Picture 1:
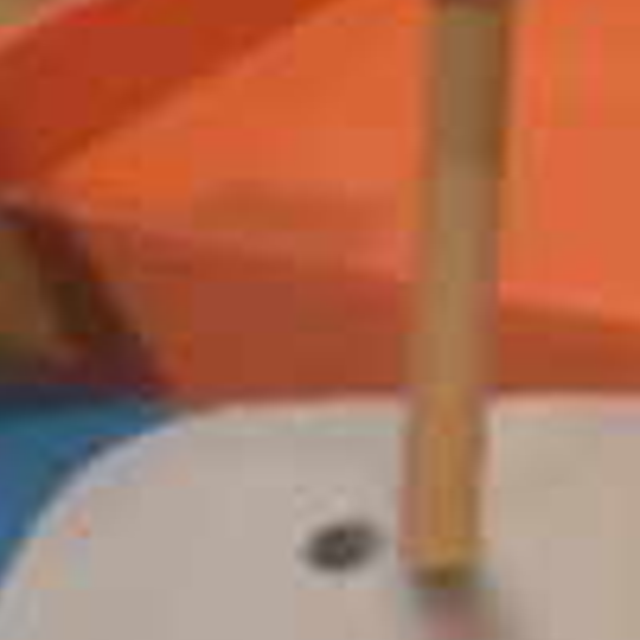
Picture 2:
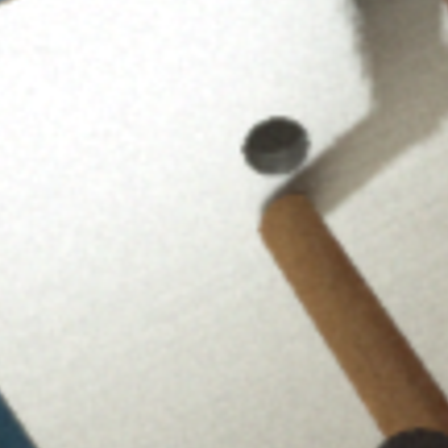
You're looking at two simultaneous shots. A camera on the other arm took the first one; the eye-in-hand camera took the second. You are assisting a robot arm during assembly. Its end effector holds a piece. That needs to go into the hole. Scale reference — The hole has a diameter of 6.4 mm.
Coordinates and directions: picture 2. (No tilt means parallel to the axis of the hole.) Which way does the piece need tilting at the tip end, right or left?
Right

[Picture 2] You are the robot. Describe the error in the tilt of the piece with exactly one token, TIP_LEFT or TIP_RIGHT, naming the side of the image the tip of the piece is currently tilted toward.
TIP_LEFT

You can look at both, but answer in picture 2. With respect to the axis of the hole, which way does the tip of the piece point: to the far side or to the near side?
near side

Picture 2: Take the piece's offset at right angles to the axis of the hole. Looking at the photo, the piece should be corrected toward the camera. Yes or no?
Yes
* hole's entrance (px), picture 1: (345, 546)
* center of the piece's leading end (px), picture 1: (437, 553)
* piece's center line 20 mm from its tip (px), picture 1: (455, 283)
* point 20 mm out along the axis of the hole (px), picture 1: (307, 305)
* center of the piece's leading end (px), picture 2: (287, 222)
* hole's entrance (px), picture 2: (275, 146)
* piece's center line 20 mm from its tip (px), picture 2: (369, 347)
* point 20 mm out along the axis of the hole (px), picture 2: (295, 271)
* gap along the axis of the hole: 0.9 mm
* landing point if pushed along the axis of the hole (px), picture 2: (286, 216)
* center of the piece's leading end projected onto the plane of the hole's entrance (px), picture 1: (439, 563)
